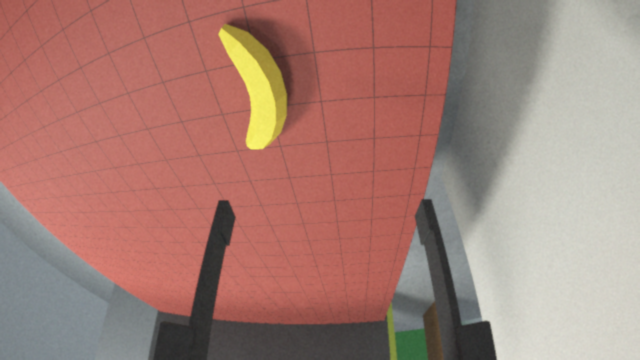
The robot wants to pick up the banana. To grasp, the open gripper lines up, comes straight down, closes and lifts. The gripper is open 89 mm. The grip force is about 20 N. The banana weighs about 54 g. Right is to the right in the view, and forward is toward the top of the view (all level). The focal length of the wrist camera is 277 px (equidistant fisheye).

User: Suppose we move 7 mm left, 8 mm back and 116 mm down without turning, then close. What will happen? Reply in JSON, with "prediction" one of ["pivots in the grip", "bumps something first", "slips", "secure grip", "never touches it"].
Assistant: {"prediction": "bumps something first"}

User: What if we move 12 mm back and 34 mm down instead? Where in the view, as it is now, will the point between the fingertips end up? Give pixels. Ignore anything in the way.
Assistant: (324, 173)

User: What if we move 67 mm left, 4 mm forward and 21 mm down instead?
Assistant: (199, 169)

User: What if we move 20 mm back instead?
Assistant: (324, 231)

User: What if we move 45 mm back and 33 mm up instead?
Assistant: (323, 307)
